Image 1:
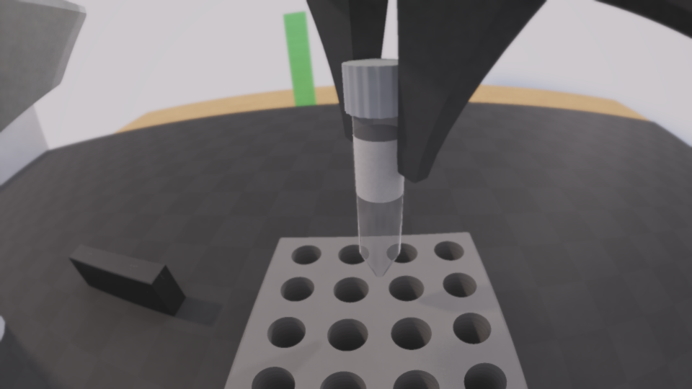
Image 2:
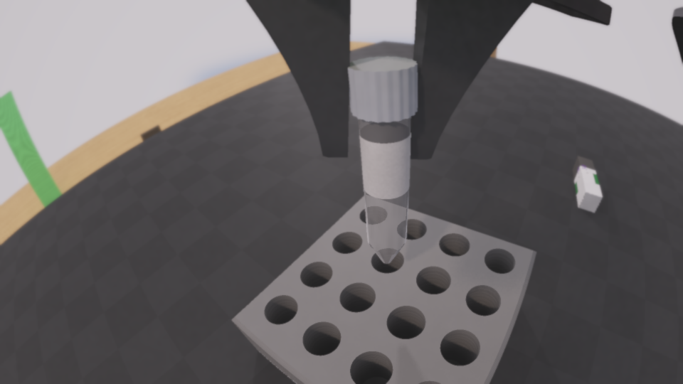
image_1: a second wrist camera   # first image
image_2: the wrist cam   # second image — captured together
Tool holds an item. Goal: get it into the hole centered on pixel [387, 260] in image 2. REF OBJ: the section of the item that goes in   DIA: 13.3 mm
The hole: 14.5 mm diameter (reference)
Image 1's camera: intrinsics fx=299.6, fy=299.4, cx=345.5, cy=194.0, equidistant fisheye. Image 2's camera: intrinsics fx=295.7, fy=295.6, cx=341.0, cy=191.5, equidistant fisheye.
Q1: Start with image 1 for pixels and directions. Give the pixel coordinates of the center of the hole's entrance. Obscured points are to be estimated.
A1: (406, 287)
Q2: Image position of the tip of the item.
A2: (379, 273)
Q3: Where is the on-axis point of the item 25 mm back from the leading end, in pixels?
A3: (379, 216)
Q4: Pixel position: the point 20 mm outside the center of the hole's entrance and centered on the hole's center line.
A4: (409, 250)
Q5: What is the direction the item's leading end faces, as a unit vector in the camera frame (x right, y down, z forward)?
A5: [0.06, 0.85, 0.52]
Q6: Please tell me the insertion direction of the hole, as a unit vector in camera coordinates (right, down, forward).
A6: [0.07, 0.88, 0.48]
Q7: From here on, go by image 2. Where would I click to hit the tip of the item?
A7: (386, 260)
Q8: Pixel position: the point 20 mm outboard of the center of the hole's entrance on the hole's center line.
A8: (385, 227)
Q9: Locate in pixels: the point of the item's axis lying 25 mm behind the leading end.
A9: (386, 208)
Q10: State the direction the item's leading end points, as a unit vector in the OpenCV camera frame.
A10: [0.10, 0.79, 0.60]
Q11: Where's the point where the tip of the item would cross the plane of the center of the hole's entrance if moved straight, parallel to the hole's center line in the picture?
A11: (388, 284)
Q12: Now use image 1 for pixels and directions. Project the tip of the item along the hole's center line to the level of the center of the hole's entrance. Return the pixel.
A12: (379, 302)
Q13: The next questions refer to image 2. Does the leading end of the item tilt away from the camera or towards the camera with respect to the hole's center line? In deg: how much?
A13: 1° away
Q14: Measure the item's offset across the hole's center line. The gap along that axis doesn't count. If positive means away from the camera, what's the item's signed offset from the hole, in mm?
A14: -13.1 mm
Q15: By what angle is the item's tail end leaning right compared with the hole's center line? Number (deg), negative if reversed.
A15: +3
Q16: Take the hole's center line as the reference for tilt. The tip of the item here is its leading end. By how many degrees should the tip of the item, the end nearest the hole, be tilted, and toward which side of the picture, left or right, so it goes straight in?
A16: 3° to the right
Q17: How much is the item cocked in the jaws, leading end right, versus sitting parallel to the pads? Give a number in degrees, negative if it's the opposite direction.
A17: +6
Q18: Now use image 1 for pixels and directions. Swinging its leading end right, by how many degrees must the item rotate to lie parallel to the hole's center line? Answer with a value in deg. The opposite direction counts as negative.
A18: +1
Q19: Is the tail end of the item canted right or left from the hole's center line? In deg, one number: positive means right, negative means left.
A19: +1
